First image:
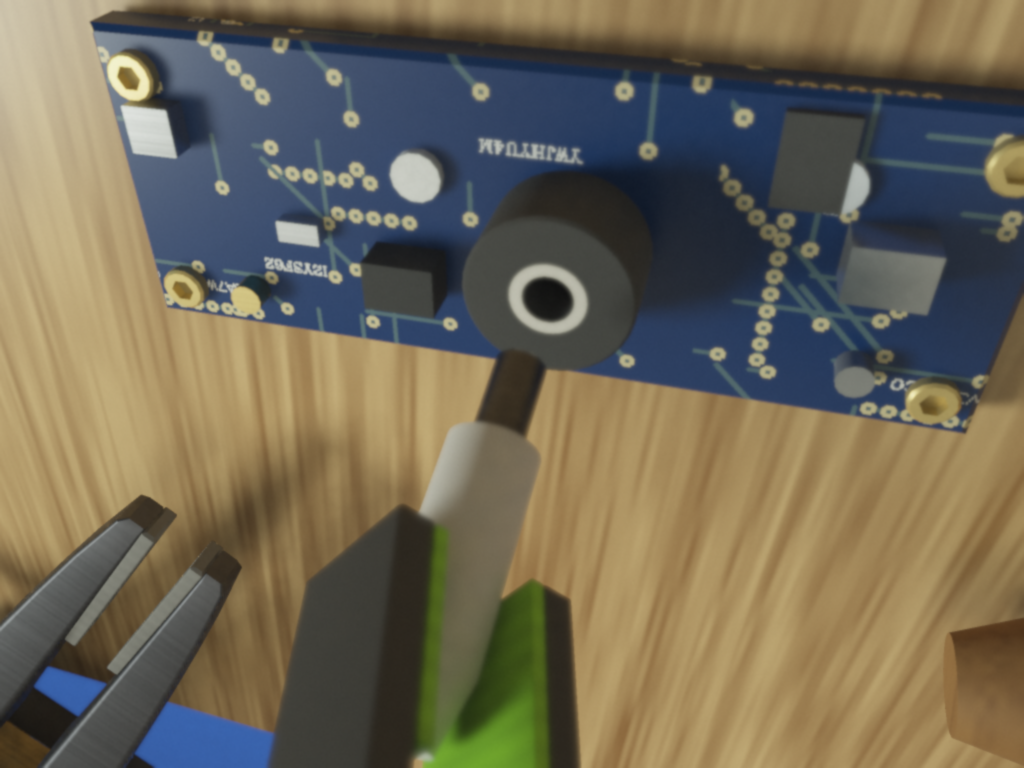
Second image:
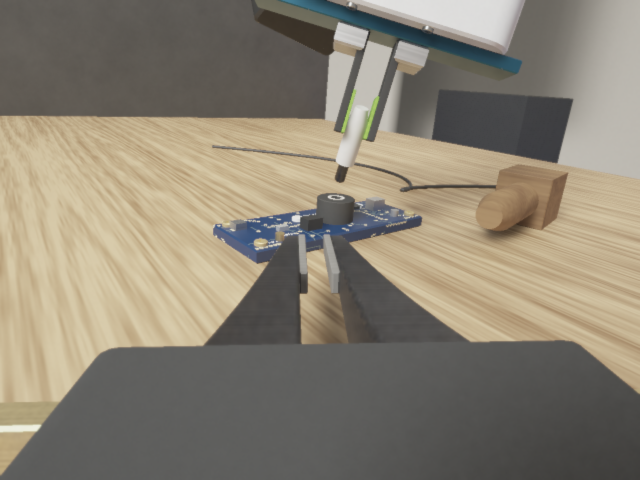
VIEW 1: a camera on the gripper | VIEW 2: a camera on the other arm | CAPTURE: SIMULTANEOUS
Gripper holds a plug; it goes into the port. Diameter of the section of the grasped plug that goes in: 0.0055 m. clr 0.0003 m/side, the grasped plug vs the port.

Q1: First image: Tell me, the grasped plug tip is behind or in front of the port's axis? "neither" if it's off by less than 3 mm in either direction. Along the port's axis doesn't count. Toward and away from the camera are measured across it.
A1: neither
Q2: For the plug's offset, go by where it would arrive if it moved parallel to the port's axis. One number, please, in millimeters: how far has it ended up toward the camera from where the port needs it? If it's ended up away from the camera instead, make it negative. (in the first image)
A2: -2 mm
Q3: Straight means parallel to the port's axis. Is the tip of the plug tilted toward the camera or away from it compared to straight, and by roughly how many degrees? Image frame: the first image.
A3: Toward the camera, 19°
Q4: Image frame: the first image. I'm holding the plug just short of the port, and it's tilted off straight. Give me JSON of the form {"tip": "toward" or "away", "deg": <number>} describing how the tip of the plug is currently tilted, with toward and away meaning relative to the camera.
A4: {"tip": "toward", "deg": 19}
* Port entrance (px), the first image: (547, 299)
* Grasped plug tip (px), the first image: (523, 359)
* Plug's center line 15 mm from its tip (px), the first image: (482, 484)
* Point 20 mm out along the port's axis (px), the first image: (500, 410)
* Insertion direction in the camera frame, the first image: [0.25, -0.59, 0.76]
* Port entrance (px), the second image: (336, 197)
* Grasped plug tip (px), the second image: (338, 181)
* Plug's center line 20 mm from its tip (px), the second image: (349, 146)
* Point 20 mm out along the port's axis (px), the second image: (339, 159)
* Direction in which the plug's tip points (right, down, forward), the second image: [-0.25, 0.78, 0.57]
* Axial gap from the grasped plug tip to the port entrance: 9 mm
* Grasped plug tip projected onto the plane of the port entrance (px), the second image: (337, 198)
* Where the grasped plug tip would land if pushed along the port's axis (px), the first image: (543, 312)
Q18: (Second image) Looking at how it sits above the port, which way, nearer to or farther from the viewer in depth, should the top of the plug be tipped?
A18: Away from the viewer
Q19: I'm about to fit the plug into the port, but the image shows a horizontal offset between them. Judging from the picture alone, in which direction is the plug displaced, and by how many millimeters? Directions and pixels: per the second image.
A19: Right, 1 mm.
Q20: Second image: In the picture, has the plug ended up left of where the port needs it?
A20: No
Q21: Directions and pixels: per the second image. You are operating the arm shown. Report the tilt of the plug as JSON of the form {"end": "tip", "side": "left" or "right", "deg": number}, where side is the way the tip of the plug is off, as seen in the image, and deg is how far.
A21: {"end": "tip", "side": "left", "deg": 12}
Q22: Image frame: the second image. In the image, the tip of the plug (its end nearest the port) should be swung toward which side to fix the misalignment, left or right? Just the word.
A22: right
